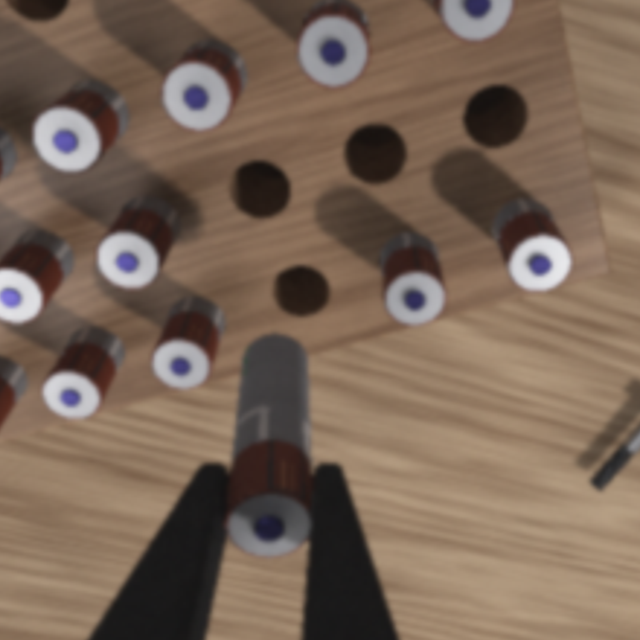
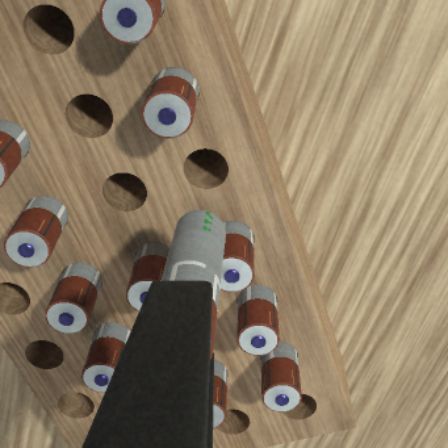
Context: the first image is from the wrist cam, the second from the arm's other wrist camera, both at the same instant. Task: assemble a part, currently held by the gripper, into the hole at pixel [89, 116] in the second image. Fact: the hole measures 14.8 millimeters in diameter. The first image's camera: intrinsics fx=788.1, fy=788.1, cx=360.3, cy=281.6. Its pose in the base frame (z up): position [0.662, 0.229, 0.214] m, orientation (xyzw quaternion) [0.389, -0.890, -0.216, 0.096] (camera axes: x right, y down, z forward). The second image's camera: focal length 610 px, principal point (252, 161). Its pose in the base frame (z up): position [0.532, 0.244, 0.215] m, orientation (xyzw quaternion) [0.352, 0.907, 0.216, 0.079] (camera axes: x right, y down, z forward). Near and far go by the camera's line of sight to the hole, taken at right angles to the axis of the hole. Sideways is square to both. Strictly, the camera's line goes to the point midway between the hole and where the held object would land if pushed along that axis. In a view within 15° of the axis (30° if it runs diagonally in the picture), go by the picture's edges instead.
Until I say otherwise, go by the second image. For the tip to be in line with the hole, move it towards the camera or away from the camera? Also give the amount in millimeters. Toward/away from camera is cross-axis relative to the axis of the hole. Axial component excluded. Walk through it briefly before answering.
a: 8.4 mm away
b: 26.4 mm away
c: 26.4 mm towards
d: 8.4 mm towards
The second image: tip at (200, 232), hole at (89, 116)
The first image: tip at (275, 361), hole at (375, 154)
Let g be the gap along the axis, d the offset away from the second image's camera, and s the offset to the right in the second image
s ≈ 41.5 mm
In the second image it looks 12.5 mm out along the axis: 0.44 g + 0.87 d - 0.21 s = 12.5
In the first image it looks 42.7 mm out along the axis: 0.31 g - 0.38 d + 0.87 s = 42.7
Solving: g = 31.6 mm, d = 8.4 mm
=> d
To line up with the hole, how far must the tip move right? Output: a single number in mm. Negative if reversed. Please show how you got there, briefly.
Tip at (200, 232), hole at (89, 116)
Gap along the axis ≈ 31.7 mm
Pushed straight in, it lands at (207, 178)
Its miss has a component of 131.4 px right
Scale that way ≈ 3.17 px/mm
Offset = 131.4 / 3.17 = 41.5 mm
=> -41.5
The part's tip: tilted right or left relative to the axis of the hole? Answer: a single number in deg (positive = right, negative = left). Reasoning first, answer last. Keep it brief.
Tip at (200, 232)
20 mm back along its center line: (193, 270)
If it were straight, that would be at (195, 275)
The difference has a component of 3.9 px left
At about 3.94 px/mm, that's 3.9 / 3.94 = 1.0 mm
Its rear end leans asin(1.0 / 20) = 3° that way, so its tip points right
=> 3
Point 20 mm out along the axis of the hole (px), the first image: (377, 184)
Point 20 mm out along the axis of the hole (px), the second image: (73, 143)
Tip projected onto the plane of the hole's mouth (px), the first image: (287, 292)
